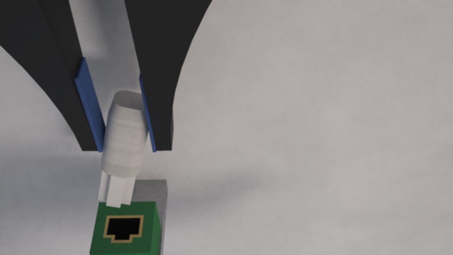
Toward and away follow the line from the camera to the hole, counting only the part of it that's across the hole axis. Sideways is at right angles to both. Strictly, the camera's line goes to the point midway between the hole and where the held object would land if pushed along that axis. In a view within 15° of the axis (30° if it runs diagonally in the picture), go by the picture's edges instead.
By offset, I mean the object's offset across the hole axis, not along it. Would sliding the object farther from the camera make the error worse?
Yes
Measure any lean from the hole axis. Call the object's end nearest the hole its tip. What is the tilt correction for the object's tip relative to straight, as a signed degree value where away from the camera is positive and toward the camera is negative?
+7°
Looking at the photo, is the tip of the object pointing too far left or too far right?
It's pointing too far left.
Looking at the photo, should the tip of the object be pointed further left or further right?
It should be pointed further right.
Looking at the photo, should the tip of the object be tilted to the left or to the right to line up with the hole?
To the right.
